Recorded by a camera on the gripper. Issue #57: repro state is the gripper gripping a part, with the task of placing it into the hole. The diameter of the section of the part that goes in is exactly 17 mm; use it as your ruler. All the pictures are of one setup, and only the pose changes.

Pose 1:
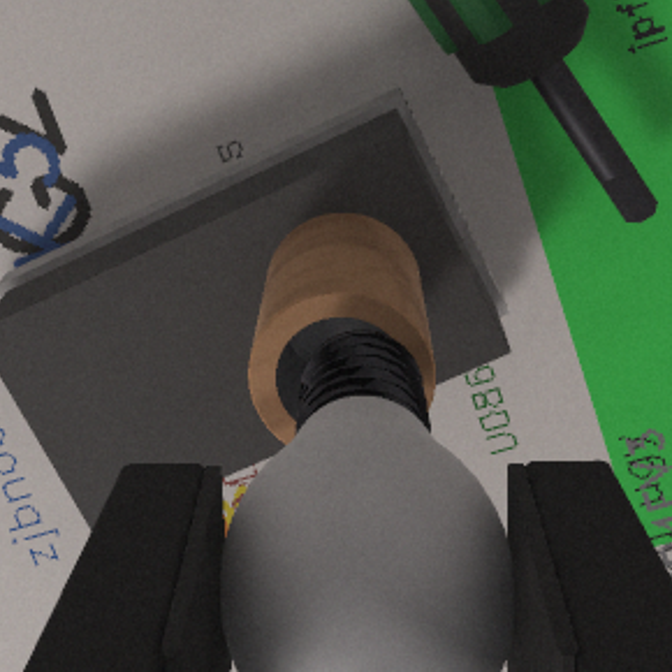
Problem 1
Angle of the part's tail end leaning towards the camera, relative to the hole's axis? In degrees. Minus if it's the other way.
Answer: +0.4

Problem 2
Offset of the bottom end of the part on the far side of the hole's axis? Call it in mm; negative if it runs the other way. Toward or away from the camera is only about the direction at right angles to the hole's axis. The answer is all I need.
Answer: -0.7

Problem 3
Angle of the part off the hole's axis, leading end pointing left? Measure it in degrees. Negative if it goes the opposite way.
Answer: 0.0
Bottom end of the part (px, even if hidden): (361, 384)

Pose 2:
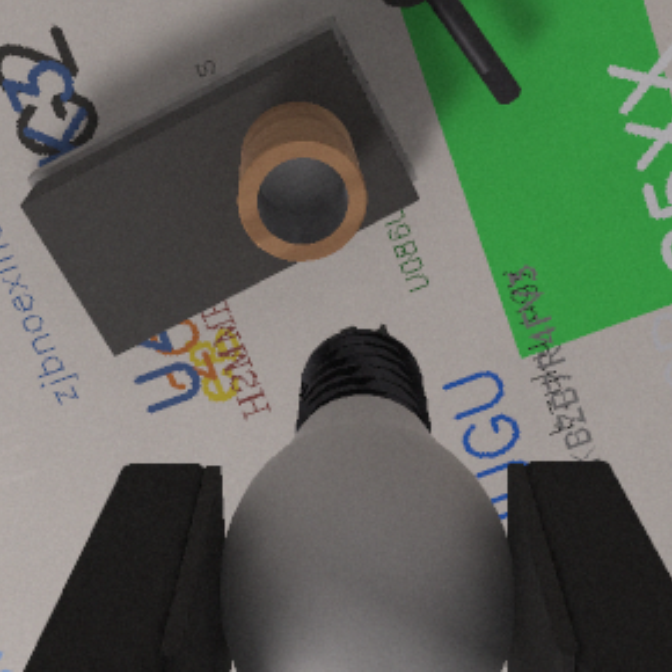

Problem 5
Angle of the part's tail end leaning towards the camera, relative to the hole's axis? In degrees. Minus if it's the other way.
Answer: +1.4

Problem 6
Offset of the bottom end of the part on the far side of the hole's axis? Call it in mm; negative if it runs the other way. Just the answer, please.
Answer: +3.2

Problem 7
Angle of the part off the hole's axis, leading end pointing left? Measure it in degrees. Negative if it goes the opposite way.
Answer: -5.1
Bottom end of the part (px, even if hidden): (361, 382)

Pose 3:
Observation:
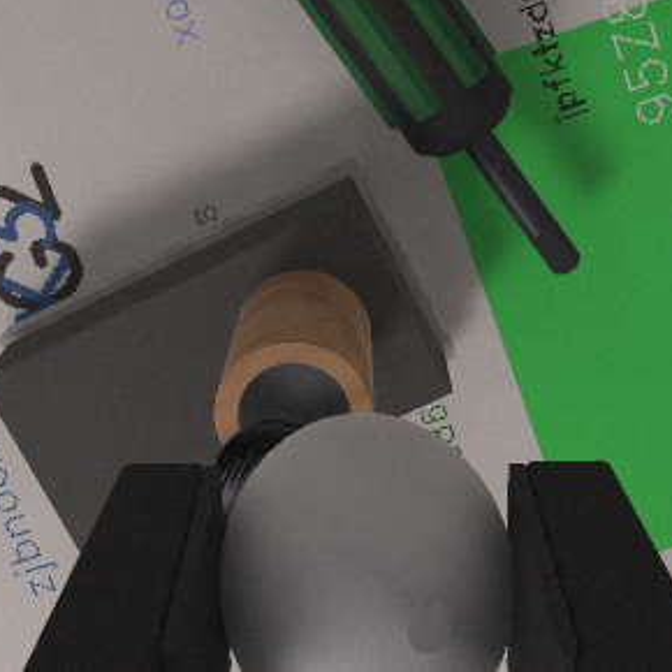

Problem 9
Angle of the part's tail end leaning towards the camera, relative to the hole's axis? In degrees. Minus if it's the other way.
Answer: +22.7

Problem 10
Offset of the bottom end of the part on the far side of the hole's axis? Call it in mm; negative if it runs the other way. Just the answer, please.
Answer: -5.0

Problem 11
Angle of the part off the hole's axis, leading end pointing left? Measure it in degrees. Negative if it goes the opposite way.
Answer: +18.1
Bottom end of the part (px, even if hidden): (267, 483)

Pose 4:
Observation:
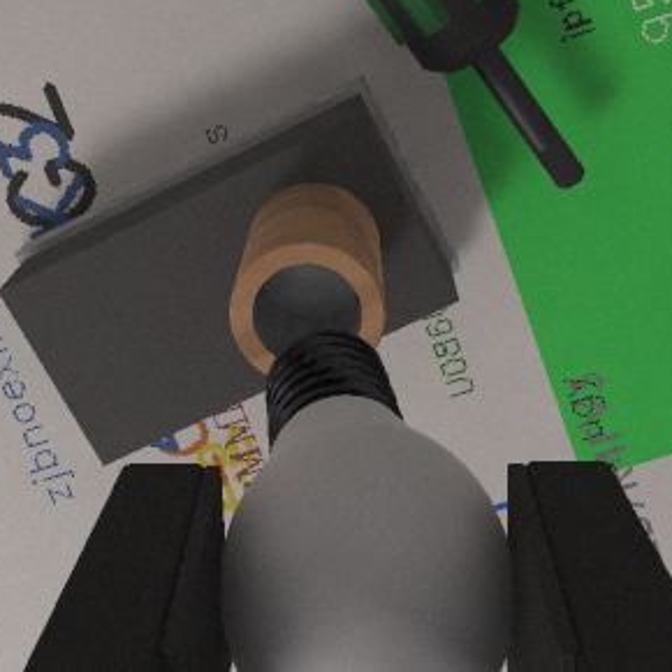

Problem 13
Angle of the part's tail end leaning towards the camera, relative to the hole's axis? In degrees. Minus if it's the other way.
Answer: +0.6

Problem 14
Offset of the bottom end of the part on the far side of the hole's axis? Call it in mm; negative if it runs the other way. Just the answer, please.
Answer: -4.8

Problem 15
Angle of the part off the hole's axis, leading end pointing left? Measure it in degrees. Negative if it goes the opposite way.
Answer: +7.9
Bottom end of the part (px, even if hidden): (325, 383)

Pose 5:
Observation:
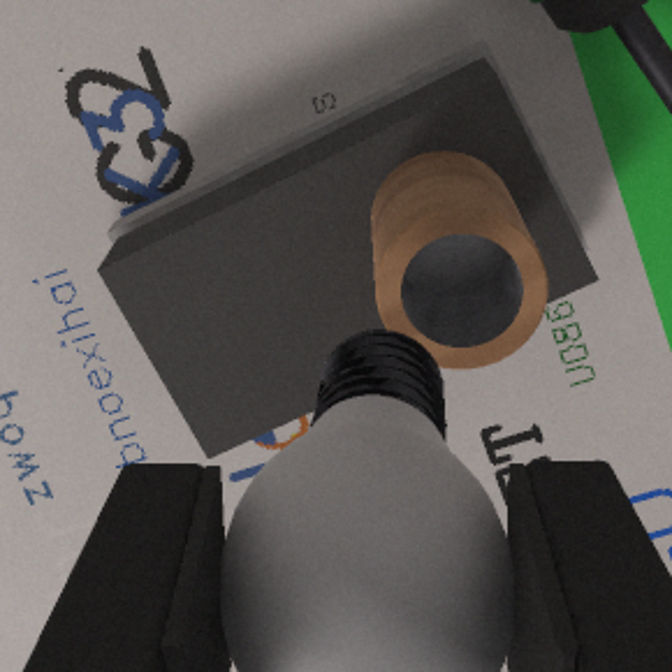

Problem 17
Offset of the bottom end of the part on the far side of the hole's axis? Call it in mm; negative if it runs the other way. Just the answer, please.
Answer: +3.6

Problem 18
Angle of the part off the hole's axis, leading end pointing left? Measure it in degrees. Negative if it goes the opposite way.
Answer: -4.4
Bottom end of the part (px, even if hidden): (382, 383)

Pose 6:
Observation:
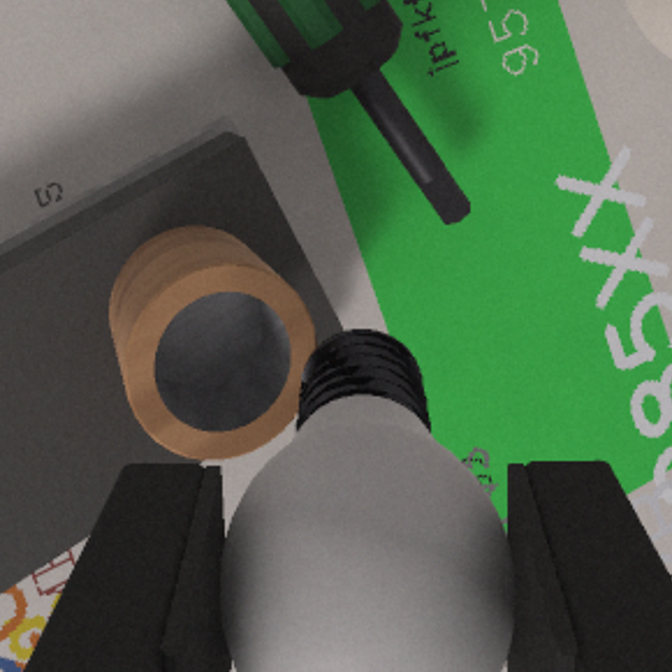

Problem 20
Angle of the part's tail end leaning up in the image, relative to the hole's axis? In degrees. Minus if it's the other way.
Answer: -11.7

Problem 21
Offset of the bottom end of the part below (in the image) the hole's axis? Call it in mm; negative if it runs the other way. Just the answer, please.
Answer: +3.7

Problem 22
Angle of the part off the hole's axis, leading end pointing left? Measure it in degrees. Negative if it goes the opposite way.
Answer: -18.1
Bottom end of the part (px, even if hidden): (361, 382)

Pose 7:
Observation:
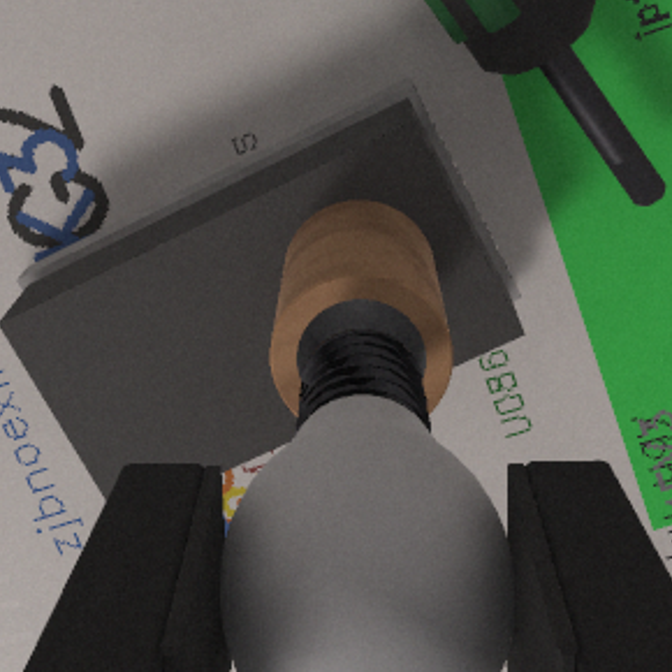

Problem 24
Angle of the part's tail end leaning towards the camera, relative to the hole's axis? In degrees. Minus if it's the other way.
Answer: 0.0

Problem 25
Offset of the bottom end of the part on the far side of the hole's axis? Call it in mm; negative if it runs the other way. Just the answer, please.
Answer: 0.0

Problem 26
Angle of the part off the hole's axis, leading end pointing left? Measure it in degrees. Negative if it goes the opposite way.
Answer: 0.0
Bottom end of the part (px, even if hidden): (361, 382)

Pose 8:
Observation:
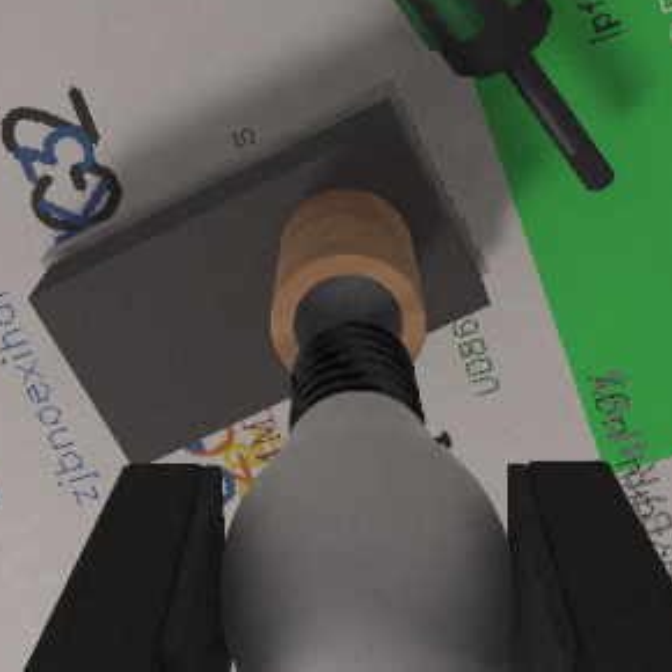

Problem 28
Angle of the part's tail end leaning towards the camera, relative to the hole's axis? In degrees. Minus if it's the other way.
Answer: -1.3

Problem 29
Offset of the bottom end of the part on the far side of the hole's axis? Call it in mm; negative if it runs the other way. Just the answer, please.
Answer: -8.3

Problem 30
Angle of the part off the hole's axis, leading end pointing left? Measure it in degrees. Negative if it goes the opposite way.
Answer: +1.0
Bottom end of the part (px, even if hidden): (353, 372)
